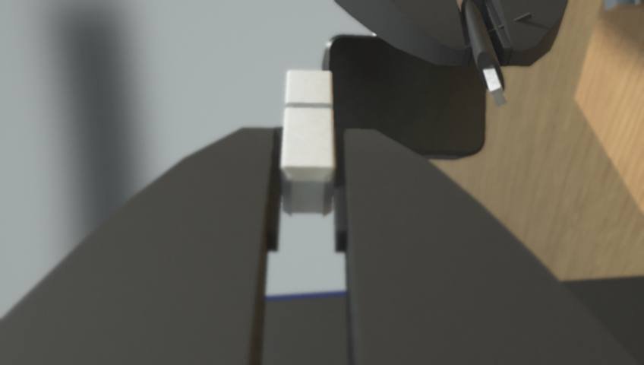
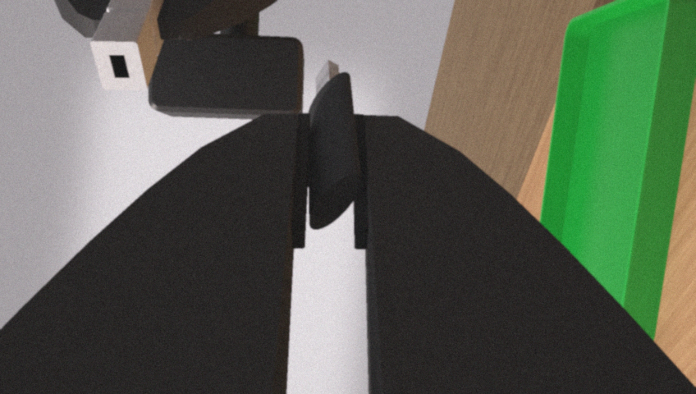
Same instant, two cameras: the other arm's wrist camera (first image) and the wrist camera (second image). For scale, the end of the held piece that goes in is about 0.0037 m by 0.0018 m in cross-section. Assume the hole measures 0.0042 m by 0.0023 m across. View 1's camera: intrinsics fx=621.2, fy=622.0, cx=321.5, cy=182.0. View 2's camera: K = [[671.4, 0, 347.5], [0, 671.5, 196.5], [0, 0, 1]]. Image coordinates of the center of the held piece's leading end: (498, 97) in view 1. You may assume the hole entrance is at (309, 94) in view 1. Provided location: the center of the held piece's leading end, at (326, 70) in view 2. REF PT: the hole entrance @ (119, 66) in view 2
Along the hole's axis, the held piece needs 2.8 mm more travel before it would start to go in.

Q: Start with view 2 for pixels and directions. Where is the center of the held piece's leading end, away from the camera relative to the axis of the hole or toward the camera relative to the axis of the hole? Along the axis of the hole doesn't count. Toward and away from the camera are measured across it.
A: Toward
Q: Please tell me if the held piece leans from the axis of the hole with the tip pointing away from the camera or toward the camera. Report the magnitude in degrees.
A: Away, 3°
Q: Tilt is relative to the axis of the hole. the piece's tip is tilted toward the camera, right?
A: no
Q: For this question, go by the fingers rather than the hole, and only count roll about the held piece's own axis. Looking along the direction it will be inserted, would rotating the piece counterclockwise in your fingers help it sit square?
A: Yes
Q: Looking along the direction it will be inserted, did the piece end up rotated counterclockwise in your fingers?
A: No
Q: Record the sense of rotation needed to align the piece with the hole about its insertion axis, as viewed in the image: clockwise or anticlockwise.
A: anticlockwise
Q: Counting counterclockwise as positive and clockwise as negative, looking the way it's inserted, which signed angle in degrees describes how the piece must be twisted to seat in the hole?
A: 31°
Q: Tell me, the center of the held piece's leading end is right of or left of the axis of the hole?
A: Right
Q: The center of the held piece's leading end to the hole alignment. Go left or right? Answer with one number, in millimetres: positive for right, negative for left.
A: -30
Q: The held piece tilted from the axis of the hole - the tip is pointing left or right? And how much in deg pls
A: Left, 2°
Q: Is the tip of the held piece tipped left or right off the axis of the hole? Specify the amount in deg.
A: Left, 2°
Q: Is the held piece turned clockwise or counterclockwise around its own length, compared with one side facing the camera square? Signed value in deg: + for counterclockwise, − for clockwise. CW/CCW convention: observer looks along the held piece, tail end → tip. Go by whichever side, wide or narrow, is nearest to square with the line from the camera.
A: -34
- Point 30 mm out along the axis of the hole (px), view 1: (310, 6)
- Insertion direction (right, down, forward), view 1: [0.01, 0.68, -0.73]
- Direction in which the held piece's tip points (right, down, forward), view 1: [-0.04, 0.64, -0.76]
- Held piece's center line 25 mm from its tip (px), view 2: (333, 179)
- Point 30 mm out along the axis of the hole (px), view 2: (62, 206)
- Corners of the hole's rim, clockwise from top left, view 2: (108, 54), (124, 55), (129, 78), (114, 77)
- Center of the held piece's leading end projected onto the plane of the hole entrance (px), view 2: (327, 60)
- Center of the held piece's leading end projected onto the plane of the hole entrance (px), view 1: (502, 107)
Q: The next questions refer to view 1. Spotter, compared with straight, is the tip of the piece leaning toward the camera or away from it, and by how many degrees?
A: Toward the camera, 3°
